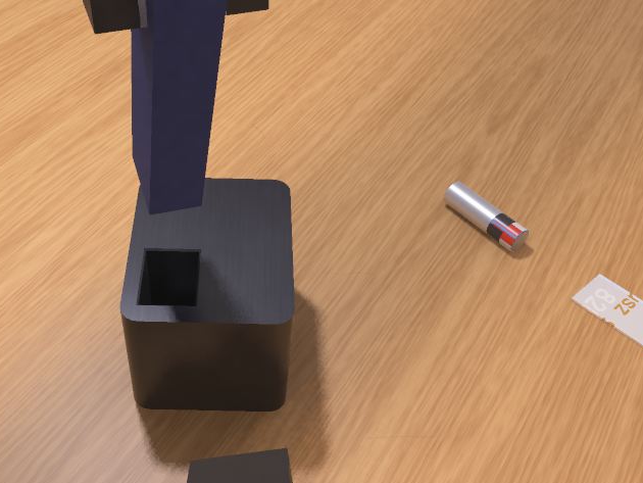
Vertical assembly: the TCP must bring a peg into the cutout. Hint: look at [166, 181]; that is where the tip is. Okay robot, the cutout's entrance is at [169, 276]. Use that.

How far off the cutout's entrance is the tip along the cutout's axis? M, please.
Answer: 0.039 m

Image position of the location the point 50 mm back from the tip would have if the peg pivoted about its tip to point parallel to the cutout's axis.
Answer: [157, 66]

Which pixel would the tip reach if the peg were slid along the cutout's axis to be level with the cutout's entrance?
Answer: [171, 252]

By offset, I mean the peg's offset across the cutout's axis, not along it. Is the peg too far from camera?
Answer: Yes

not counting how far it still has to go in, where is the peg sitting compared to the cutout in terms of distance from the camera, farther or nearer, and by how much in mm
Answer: farther, 14 mm

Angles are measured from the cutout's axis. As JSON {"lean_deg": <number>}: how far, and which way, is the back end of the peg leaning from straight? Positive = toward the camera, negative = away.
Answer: {"lean_deg": 14}

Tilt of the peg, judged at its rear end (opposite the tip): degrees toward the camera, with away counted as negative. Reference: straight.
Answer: 14°

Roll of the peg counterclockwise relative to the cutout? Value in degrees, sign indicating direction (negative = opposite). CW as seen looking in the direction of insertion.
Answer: +19

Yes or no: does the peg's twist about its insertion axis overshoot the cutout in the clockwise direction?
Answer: No

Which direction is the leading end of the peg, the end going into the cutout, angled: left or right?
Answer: left

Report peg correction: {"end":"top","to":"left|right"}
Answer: {"end":"top","to":"left"}

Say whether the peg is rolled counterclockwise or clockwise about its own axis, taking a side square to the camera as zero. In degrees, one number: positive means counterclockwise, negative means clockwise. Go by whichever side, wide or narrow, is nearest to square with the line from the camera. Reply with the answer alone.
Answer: +17

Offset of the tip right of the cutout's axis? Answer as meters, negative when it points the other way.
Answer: +0.002
